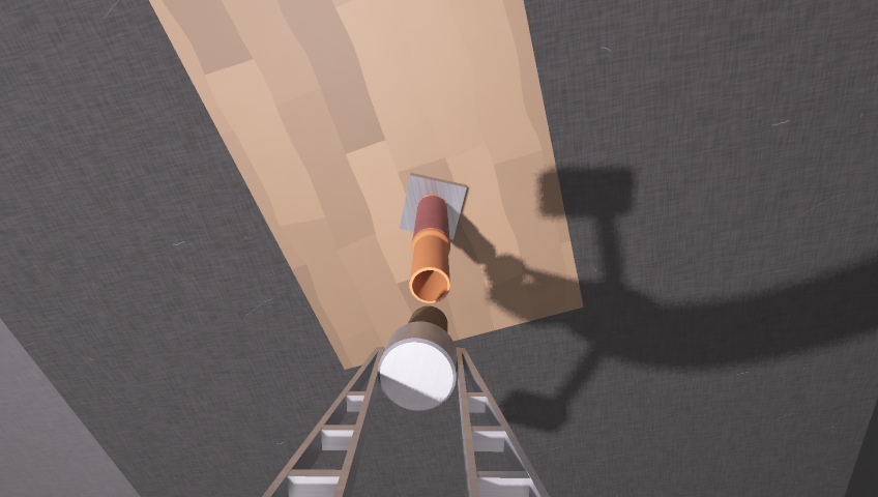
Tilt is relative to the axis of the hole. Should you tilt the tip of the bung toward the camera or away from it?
toward
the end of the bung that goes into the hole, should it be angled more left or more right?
left
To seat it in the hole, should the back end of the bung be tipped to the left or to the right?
right
